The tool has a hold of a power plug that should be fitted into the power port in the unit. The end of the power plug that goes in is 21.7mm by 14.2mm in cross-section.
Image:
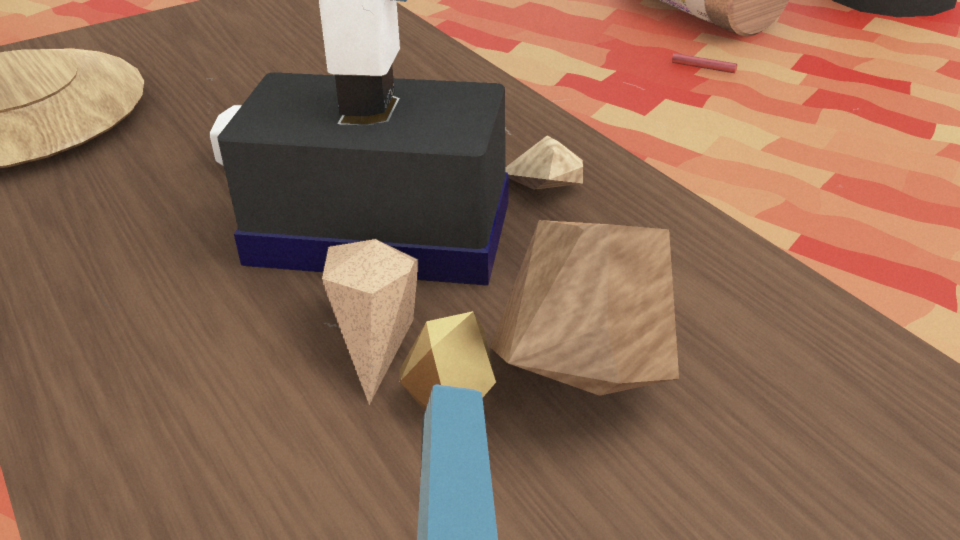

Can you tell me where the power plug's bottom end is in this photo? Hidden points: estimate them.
(368, 102)
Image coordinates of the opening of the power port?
(370, 108)
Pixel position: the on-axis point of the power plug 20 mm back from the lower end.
(363, 44)
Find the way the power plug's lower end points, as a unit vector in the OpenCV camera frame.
[0.02, 0.81, 0.59]
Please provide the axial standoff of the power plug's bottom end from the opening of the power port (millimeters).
3
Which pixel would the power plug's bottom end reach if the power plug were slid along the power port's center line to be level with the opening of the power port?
(369, 109)
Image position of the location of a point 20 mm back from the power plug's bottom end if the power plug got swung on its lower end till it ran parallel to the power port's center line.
(362, 44)
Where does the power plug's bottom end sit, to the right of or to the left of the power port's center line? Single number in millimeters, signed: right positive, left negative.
0
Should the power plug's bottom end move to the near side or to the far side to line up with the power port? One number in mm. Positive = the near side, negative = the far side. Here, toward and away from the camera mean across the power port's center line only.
-1
